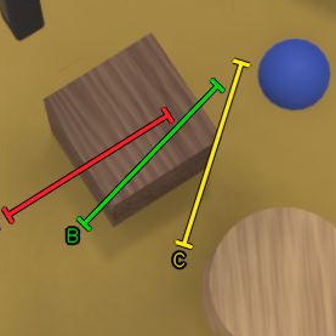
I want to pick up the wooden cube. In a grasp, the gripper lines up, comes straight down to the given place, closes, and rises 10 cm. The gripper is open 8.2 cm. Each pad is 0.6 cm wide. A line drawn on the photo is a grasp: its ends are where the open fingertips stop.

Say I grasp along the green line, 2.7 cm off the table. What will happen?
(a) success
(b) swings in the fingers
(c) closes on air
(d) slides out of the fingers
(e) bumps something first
a
